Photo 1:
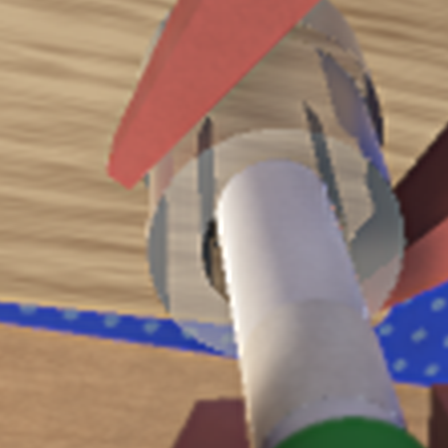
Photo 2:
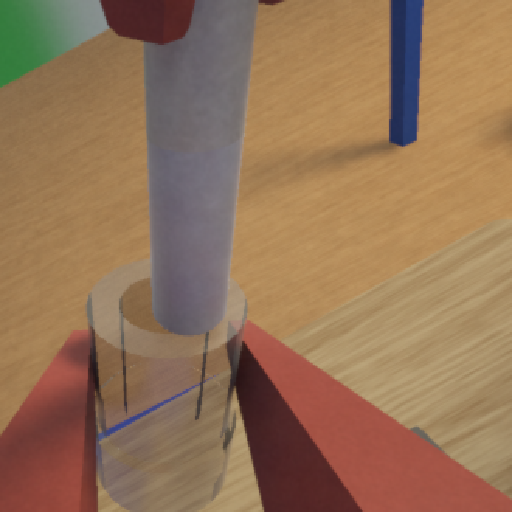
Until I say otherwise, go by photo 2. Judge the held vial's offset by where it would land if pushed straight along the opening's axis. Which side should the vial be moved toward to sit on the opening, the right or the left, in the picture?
left
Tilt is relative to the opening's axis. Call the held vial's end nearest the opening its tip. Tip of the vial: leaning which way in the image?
Right
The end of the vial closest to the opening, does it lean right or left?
It leans right.
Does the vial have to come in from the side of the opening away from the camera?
No
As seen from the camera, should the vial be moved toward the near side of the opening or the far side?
far
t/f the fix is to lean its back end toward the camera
false
